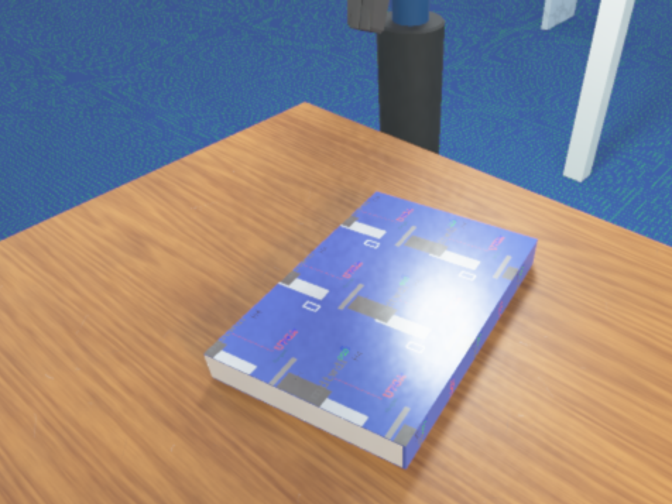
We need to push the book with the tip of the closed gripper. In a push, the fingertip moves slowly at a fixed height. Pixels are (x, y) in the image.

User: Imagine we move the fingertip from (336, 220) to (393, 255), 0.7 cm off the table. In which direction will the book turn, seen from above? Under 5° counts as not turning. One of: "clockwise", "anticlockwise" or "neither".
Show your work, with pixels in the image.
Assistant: In the image, it goes mostly right.
The center of mass is at (388, 303).
The push's line passes above the center of mass.
Pushing right, above the center of mass, turns it clockwise.
Answer: clockwise
